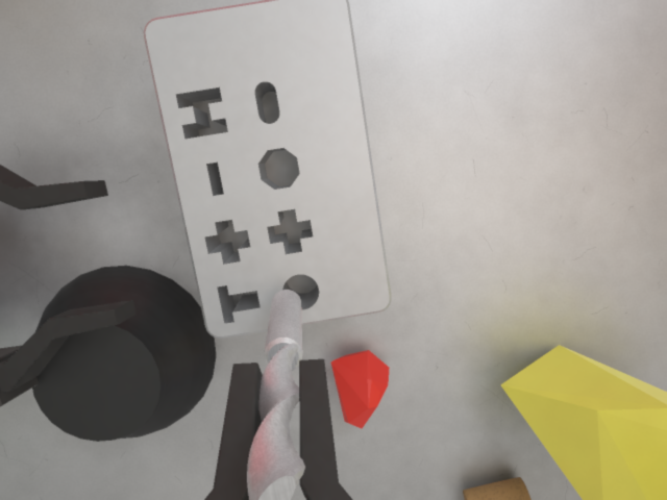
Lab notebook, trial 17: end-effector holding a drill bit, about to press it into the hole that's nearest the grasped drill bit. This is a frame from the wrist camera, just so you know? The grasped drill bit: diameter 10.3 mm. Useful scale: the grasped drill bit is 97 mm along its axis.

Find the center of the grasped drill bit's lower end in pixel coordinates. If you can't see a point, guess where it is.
[286, 302]
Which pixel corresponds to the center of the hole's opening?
[300, 292]
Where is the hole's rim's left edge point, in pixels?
[282, 292]
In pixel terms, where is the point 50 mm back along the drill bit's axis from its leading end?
[282, 367]
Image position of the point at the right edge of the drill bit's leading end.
[298, 302]
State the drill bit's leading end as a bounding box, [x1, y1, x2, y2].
[274, 291, 298, 313]
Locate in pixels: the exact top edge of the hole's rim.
[300, 274]
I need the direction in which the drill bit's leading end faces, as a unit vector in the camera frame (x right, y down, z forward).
[-0.07, -0.23, 0.97]
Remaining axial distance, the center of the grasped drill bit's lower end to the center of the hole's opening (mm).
Unclear from nearly end-on: probably 0 to 19 mm. A look from the side would settle it.
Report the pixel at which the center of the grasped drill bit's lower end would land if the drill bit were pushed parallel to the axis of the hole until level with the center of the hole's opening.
[287, 297]
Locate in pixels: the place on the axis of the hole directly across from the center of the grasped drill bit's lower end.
[300, 297]
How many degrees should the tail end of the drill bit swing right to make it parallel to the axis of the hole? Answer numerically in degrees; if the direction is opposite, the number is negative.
-2.0
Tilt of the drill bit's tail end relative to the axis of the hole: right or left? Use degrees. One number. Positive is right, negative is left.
2.0
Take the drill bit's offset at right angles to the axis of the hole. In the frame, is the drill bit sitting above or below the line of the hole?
Below
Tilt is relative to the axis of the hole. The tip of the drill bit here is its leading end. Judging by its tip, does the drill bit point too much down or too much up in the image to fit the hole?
up
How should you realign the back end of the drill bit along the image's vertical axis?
Tilt it up
